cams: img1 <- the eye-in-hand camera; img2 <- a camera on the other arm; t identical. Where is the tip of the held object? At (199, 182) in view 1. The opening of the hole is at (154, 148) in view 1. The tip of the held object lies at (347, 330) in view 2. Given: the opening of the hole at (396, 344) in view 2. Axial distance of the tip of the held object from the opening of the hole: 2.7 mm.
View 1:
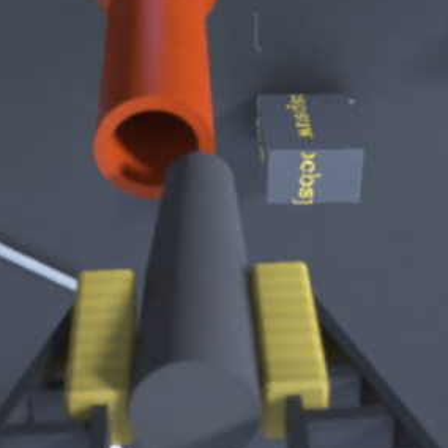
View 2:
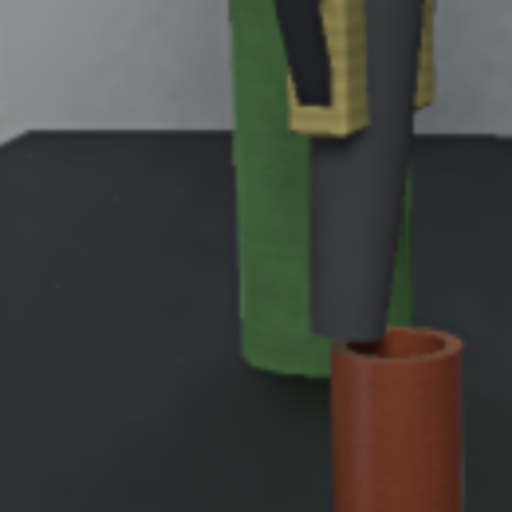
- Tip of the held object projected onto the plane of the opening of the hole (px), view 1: (198, 170)

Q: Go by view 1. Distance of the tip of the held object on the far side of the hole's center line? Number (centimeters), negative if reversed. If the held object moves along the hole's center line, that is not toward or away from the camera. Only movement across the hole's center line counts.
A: 0.4

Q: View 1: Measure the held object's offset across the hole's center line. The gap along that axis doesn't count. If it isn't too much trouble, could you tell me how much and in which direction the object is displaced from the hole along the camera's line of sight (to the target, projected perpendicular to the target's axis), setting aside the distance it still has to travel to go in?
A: 4 mm away from the camera
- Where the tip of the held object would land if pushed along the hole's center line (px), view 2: (347, 353)
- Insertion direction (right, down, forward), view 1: [-0.06, -0.51, 0.86]
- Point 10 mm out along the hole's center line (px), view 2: (394, 261)
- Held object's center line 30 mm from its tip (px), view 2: (365, 75)
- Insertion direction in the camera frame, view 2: [0.04, 0.94, 0.35]

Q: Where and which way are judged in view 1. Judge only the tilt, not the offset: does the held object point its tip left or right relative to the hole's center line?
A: Right

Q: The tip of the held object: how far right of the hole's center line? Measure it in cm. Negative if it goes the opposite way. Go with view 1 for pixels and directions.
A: 0.6

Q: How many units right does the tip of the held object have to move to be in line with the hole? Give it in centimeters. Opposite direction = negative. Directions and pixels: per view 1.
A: -0.6
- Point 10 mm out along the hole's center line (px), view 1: (154, 191)
